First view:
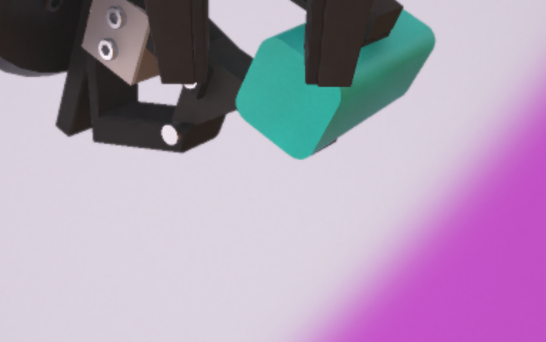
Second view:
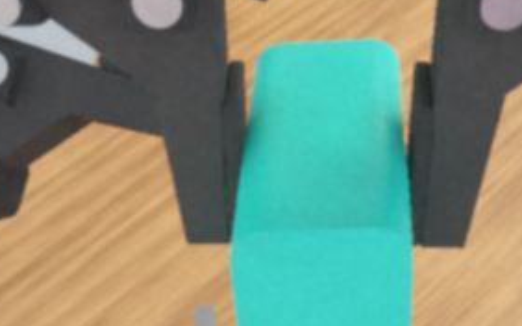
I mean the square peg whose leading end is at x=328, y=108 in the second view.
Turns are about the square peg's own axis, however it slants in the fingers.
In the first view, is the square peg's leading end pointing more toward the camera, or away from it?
Toward
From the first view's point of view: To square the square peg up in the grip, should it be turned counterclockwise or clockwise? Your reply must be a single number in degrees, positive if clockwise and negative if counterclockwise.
-3
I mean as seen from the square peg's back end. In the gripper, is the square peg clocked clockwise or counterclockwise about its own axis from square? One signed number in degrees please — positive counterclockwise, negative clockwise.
3
